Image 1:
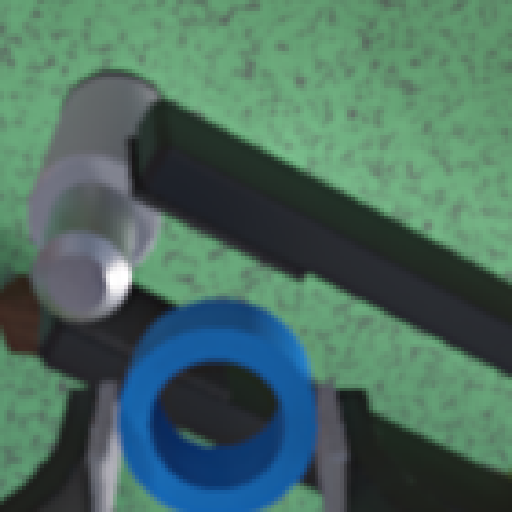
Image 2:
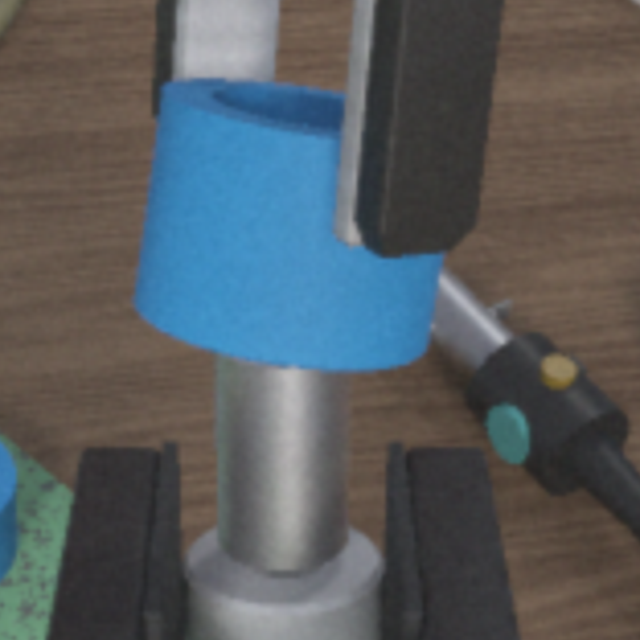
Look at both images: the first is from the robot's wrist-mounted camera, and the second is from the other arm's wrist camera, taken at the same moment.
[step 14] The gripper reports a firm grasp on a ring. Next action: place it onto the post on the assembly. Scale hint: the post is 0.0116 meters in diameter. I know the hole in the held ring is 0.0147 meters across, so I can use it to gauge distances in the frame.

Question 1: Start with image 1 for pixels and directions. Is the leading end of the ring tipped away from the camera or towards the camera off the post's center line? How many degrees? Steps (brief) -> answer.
If it were straight, the ring would be seen about 26° from end-on
It's seen about 16° from end-on
Its tail end leans 26 - 16 = 10° towards the camera, so its leading end points away from the camera
=> 10° away

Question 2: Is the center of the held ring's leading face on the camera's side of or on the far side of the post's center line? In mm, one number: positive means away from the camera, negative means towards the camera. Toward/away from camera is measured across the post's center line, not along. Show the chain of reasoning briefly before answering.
Image 1: leading end at (220, 386), post at (78, 283)
Image 2: leading end at (280, 323), post at (283, 319)
Let g be the gap along the axis, d the offset away from image 1's camera, and s the offset to the right in image 1
s ≈ 18.0 mm
In image 1 it looks 8.1 mm out along the axis: 0.39 g + 0.91 d - 0.12 s = 8.1
In image 2 it looks -0.3 mm out along the axis: 0.93 g - 0.15 d - 0.34 s = -0.3
Solving: g = 7.6 mm, d = 8.0 mm
=> 8.0

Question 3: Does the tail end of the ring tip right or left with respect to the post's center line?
Left

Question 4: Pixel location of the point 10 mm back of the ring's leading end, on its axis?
(218, 411)

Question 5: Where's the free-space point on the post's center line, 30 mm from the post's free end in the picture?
(52, 395)

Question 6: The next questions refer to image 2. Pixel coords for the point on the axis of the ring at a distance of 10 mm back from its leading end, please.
(301, 189)

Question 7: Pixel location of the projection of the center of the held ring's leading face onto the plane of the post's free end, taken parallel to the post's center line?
(280, 417)

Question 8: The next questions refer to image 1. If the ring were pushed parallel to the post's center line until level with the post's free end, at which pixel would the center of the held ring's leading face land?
(220, 359)

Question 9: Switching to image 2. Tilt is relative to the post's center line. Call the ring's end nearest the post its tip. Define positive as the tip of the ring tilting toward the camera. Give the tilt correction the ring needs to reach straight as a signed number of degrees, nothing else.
-6

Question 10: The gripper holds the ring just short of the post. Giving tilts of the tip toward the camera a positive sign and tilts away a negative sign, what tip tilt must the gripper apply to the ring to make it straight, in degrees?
-6°

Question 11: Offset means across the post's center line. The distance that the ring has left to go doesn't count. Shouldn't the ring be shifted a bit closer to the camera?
No

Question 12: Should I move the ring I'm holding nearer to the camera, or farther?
I should move it farther.
